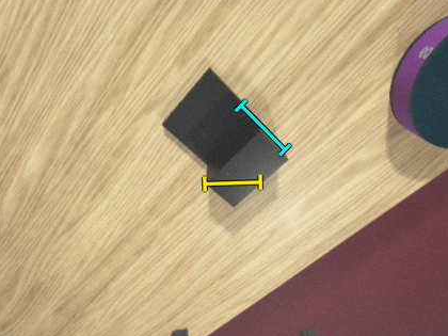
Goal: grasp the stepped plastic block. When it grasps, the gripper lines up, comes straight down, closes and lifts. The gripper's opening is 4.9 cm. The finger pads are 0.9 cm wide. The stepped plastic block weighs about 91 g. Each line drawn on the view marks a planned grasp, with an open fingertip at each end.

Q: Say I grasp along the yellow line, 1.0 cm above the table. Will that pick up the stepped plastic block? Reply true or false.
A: false
